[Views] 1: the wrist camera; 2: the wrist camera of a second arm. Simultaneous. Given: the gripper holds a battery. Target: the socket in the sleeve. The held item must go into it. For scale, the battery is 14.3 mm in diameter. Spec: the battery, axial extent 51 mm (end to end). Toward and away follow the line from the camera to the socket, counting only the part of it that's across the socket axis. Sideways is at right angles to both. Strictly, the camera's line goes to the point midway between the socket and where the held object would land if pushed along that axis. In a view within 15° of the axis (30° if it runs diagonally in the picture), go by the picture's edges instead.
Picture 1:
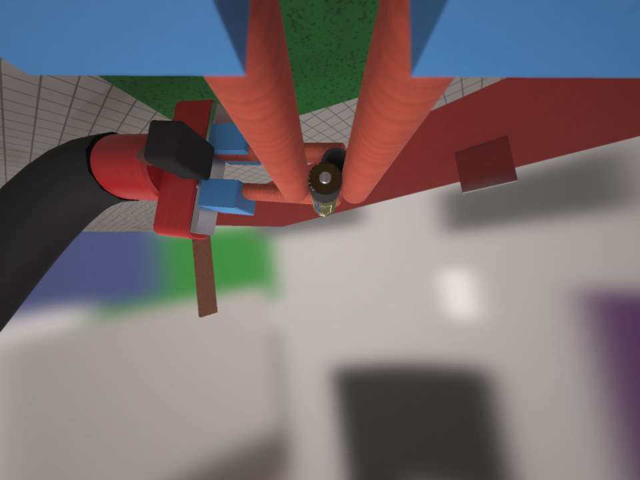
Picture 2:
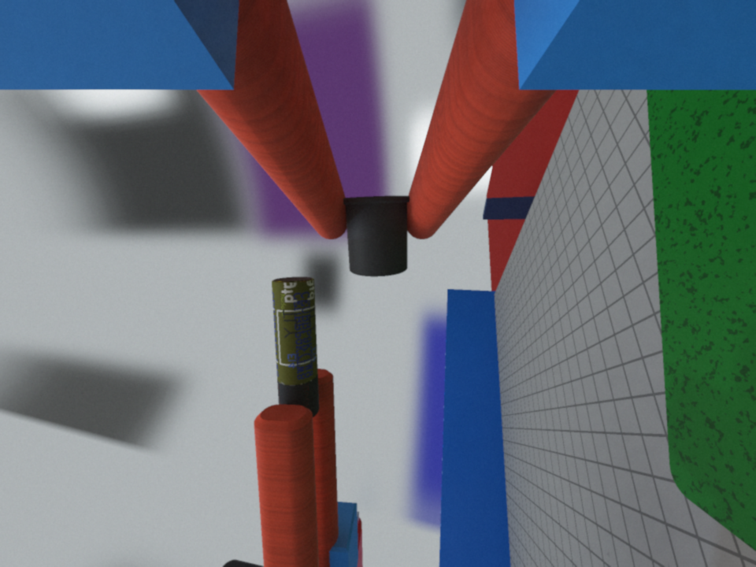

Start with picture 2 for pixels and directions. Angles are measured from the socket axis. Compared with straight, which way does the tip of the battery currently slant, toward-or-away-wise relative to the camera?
Away from the camera

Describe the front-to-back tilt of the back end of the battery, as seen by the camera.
Leaning toward the camera

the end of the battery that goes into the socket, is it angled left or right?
right

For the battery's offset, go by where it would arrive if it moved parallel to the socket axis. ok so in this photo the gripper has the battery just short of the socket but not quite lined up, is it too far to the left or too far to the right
too far to the left

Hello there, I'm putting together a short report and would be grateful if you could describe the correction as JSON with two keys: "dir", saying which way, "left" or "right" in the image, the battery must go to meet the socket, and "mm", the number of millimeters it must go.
{"dir": "right", "mm": 31}

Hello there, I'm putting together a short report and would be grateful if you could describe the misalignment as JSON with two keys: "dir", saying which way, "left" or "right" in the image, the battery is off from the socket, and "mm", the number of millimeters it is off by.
{"dir": "left", "mm": 31}
